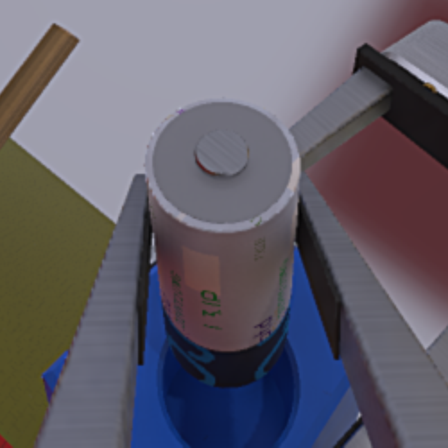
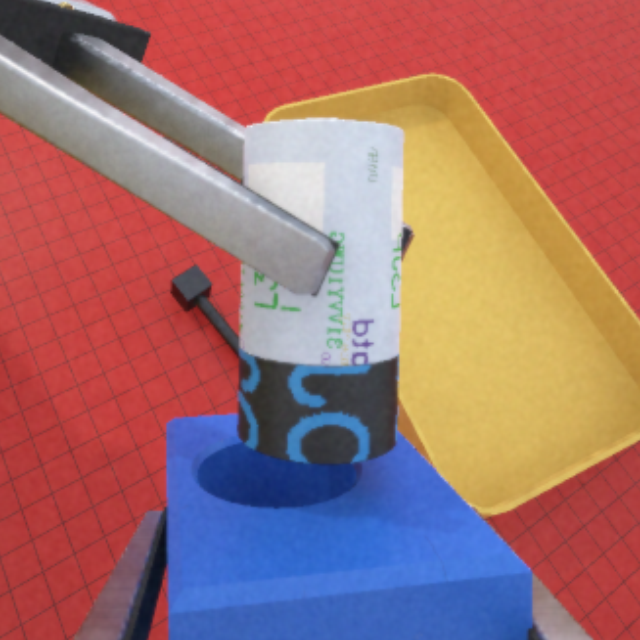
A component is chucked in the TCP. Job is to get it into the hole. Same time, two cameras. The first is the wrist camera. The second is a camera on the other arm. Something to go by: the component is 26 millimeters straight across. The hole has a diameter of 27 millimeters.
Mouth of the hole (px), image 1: (228, 374)
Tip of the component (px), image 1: (226, 314)
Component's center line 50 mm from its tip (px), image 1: (221, 156)
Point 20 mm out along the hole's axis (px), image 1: (232, 322)
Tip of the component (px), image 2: (316, 434)
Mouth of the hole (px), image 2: (276, 464)
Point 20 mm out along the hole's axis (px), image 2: (276, 348)
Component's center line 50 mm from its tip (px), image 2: (323, 129)
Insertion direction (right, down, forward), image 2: [0.00, 1.00, 0.03]
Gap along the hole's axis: 7 mm
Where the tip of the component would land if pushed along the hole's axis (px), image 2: (316, 476)
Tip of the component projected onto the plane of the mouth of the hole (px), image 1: (224, 331)
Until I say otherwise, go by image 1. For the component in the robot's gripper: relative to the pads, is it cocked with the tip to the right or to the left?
Right
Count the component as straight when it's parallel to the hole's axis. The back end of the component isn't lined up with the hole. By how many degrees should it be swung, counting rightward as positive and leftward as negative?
+3.1°
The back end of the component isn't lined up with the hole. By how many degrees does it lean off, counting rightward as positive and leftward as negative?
-3.1°
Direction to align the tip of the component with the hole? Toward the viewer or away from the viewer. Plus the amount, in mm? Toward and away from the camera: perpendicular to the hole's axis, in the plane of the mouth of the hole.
Toward, 8 mm
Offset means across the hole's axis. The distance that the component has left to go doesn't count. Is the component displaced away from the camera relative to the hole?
Yes
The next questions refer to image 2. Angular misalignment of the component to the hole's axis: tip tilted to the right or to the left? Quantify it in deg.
Left, 1.5°
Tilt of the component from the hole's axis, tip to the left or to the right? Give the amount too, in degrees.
Left, 1.5°
